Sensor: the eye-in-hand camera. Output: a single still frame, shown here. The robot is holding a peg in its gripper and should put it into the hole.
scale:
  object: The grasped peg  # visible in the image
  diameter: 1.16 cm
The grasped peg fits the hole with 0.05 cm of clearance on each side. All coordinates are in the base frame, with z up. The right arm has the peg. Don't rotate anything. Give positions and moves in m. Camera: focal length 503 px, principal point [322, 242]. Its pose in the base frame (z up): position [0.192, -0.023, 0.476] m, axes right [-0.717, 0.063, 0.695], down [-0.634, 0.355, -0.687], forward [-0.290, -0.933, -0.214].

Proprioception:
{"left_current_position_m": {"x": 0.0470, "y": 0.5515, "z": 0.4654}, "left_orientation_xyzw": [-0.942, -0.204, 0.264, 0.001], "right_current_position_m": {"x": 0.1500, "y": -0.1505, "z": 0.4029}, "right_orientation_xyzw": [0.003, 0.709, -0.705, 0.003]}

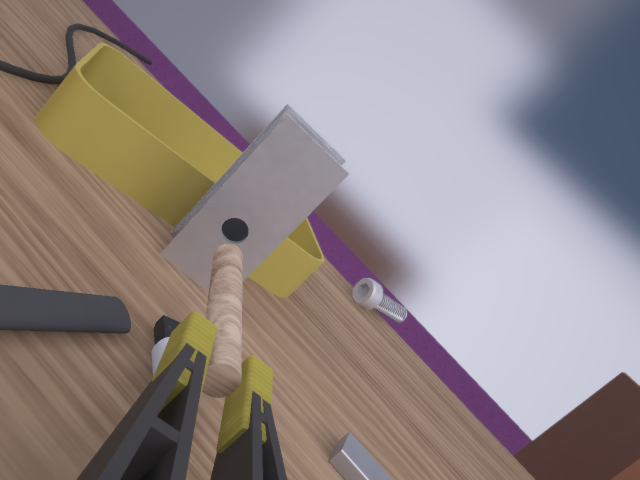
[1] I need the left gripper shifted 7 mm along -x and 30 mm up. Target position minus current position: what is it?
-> {"x": -0.0070, "y": 0.0000, "z": 0.0300}
